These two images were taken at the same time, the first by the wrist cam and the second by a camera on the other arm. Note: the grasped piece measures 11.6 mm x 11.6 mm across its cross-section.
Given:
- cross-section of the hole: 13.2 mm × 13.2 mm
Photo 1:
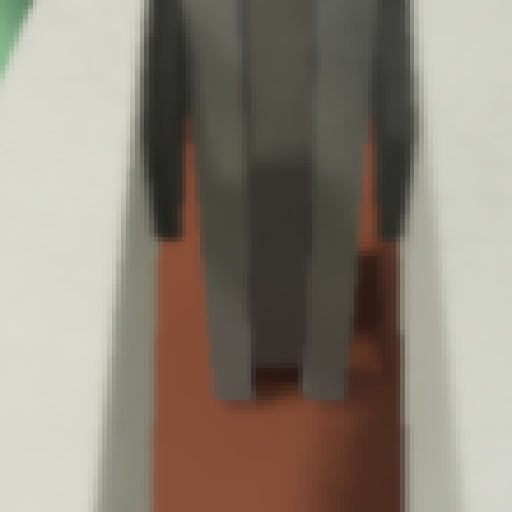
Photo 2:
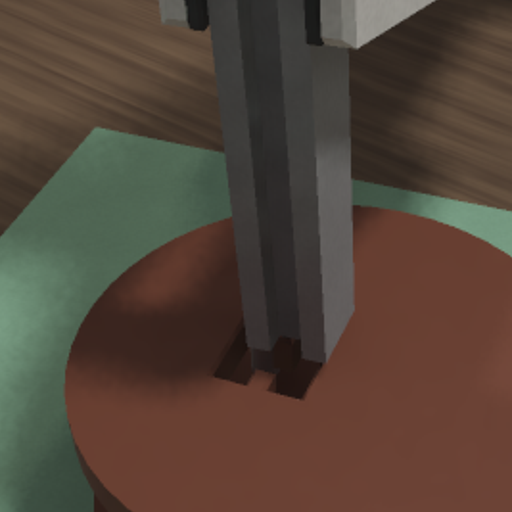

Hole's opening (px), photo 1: (308, 313)
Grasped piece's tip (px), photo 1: (279, 341)
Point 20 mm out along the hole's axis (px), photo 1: (301, 203)
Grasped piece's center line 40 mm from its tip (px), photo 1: (279, 88)
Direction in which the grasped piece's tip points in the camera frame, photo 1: [0.00, 0.68, 0.73]
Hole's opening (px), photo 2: (274, 354)
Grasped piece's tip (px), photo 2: (301, 328)
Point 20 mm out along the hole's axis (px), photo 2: (269, 237)
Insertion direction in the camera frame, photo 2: [0.04, 0.64, 0.77]
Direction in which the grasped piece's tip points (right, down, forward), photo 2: [0.08, 0.66, 0.75]
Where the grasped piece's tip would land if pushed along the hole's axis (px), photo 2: (301, 340)
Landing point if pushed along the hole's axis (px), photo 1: (280, 352)
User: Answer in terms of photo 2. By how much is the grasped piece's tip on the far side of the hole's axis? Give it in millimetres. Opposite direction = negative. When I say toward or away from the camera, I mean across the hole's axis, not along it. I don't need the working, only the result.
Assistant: +3
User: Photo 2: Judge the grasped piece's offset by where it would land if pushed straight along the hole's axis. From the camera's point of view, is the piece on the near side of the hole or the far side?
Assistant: The far side.
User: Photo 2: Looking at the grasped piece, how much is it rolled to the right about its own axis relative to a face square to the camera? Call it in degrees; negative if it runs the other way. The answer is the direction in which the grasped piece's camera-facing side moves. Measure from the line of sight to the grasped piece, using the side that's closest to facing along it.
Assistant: -24
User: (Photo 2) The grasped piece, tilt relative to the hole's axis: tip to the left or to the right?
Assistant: Right
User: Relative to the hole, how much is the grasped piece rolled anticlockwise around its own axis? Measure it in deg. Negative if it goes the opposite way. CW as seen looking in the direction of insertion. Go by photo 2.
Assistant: 0
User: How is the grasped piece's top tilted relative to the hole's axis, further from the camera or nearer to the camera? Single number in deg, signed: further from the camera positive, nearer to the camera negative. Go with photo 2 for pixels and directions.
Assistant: +1
